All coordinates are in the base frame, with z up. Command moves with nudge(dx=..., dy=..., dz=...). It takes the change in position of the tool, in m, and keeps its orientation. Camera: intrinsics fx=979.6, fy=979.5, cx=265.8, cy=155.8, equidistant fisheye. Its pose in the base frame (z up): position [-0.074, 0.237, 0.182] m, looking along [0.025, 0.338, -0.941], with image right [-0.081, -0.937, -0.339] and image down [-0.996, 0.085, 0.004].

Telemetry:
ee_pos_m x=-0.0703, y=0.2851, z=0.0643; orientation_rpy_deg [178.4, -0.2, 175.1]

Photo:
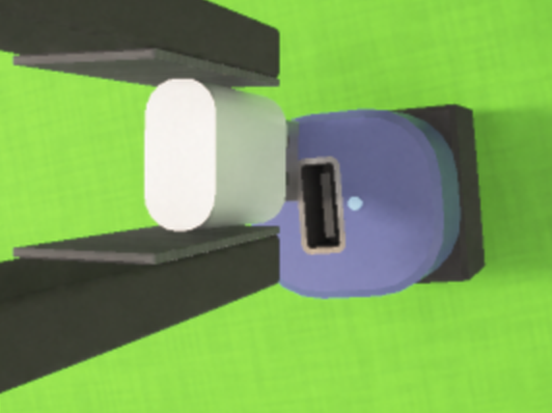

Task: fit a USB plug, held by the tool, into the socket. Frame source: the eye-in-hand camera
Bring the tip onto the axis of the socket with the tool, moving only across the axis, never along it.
nudge(dx=-0.0071, dy=-0.0046, dz=0.0000)
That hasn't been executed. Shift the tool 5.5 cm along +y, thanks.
nudge(dx=0.0000, dy=0.0550, dz=0.0000)
